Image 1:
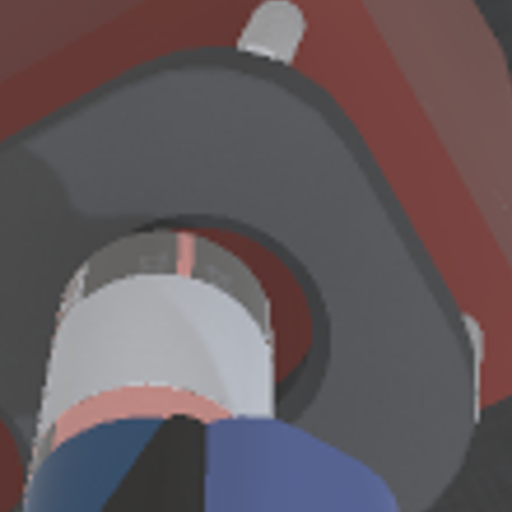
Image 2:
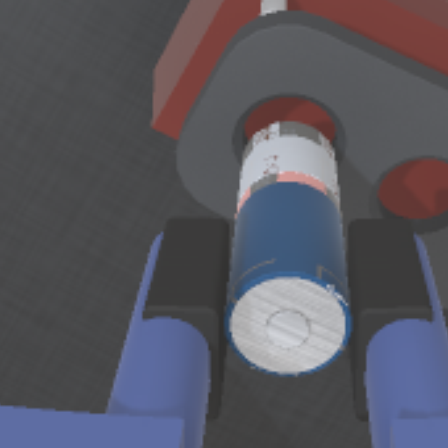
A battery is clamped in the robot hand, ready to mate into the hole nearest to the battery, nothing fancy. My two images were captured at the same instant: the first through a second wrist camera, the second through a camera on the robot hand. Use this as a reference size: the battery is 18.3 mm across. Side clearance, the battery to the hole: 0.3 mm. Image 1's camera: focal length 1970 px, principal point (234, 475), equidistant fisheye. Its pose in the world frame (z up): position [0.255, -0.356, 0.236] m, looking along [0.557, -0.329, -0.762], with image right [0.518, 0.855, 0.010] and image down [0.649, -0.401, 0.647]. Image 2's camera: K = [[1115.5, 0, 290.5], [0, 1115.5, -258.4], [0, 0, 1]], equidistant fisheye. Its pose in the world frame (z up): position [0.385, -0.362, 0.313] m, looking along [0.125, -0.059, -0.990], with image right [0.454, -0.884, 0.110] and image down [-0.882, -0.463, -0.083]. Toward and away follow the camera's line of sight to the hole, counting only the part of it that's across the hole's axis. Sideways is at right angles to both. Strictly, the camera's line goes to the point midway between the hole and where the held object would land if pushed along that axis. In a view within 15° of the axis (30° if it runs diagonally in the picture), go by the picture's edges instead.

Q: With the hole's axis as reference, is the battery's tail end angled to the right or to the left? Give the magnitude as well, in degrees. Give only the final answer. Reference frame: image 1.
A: Right, 9°
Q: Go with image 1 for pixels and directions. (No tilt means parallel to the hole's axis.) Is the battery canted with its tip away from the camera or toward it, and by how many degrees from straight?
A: Tip toward the camera, 3°
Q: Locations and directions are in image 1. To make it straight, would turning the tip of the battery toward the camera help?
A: No
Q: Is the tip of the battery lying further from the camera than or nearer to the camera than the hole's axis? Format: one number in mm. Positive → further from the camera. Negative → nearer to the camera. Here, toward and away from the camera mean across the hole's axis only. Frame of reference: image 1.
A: -1
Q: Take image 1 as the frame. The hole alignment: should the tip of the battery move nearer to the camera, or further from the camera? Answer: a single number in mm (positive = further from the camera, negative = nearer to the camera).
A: 1
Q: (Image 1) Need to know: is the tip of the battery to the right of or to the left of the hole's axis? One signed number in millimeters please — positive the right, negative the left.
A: -3
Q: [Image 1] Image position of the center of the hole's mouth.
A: (202, 336)
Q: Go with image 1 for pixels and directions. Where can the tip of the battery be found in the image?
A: (164, 325)
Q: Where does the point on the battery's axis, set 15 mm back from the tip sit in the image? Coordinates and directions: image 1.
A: (157, 413)
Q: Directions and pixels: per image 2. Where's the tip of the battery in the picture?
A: (289, 163)
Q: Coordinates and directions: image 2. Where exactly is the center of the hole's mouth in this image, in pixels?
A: (289, 143)
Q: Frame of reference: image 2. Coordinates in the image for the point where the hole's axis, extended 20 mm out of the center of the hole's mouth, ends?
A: (286, 196)
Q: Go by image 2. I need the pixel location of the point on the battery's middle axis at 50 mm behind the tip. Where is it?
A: (288, 279)
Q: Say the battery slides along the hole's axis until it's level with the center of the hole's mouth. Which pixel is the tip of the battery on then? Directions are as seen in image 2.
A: (289, 157)
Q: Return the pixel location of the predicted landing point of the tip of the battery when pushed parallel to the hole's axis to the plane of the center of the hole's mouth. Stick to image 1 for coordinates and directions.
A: (169, 315)
